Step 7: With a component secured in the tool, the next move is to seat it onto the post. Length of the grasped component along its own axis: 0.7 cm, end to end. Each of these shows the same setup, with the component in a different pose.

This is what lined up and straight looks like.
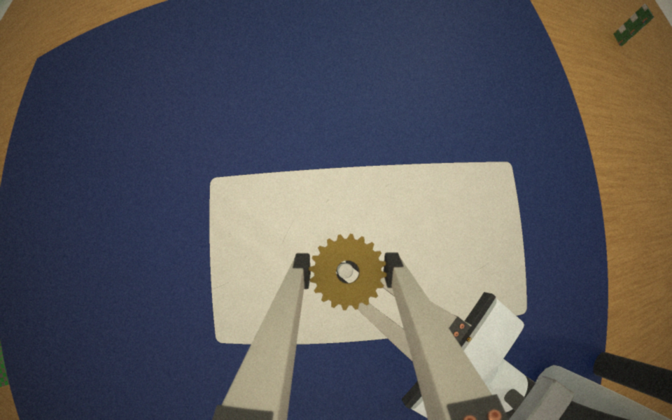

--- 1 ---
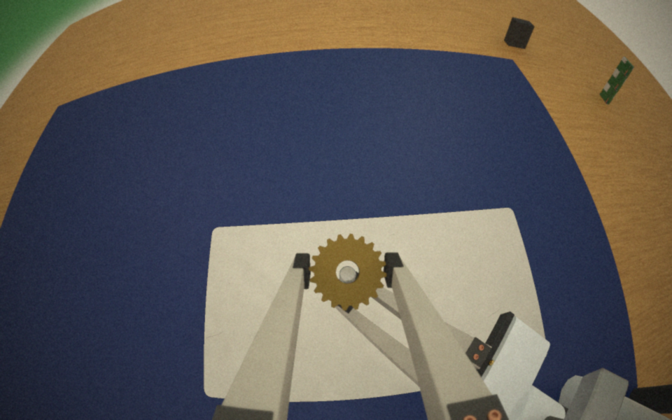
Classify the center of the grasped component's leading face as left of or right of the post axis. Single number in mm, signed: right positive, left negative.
0
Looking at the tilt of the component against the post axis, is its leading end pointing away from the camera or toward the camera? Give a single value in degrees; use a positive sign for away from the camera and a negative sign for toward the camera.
18
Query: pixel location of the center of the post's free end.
(347, 273)
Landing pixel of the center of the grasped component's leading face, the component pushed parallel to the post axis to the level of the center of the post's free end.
(346, 276)

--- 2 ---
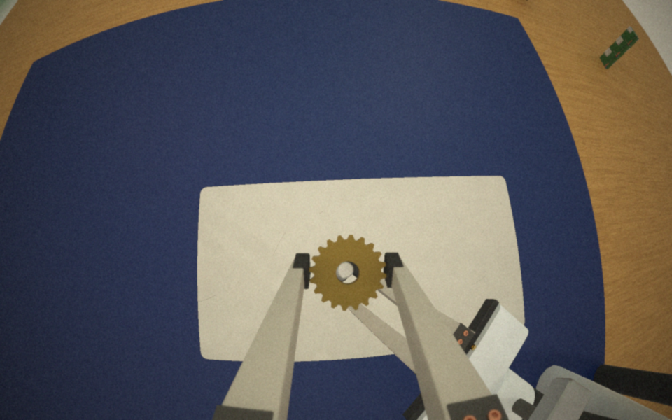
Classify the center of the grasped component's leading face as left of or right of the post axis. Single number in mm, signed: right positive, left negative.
0
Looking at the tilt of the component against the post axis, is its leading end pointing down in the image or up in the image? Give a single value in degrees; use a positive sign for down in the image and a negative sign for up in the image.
-9
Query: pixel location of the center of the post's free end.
(345, 269)
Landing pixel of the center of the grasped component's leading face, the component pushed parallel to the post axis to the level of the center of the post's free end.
(345, 273)
